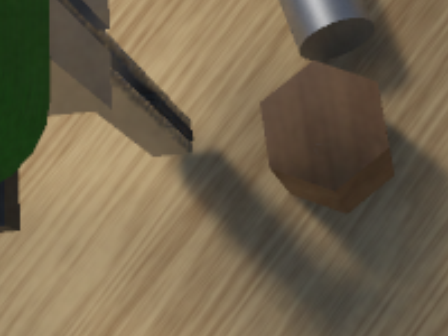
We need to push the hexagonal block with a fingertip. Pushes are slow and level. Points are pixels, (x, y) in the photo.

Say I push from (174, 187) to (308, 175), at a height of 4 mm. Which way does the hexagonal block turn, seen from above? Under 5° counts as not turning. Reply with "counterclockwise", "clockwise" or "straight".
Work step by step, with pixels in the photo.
In the photo, it goes mostly right.
The center of mass is at (331, 141). Projected to the push's height, it's at (336, 152).
The push's line passes below the center of mass.
Pushing right, below the center of mass, turns it counterclockwise.
Answer: counterclockwise
